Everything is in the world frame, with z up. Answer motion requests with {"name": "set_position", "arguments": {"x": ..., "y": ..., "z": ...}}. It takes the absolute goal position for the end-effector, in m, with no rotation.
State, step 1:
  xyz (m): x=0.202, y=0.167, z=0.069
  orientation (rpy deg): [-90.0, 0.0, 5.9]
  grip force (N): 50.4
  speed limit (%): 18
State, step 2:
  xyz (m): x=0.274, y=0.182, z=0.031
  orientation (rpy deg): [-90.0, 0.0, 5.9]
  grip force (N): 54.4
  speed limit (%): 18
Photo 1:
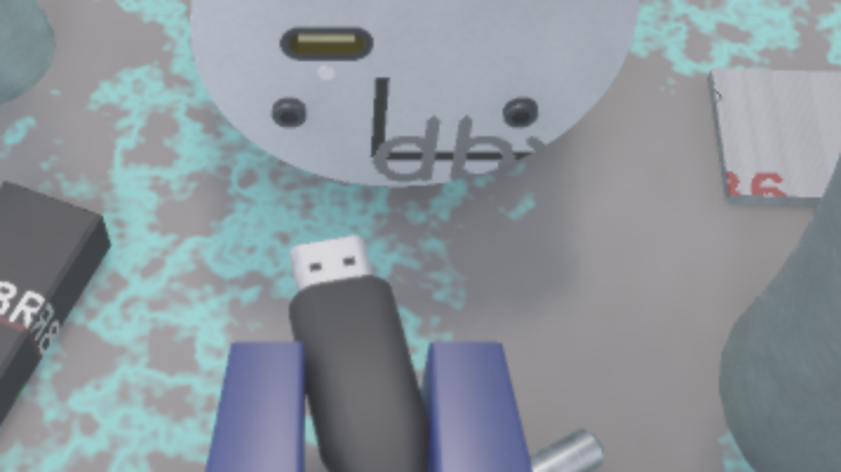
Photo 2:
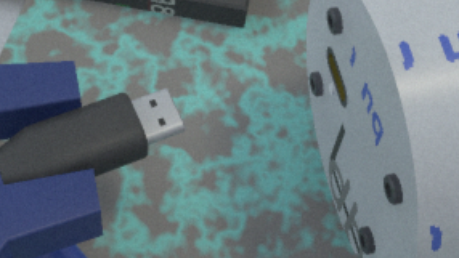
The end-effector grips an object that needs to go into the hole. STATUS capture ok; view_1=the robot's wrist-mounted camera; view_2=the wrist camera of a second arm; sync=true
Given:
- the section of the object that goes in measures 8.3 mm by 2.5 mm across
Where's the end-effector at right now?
x=0.274, y=0.182, z=0.031
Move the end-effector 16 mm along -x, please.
{"name": "set_position", "arguments": {"x": 0.258, "y": 0.182, "z": 0.031}}
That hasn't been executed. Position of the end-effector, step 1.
x=0.202, y=0.167, z=0.069
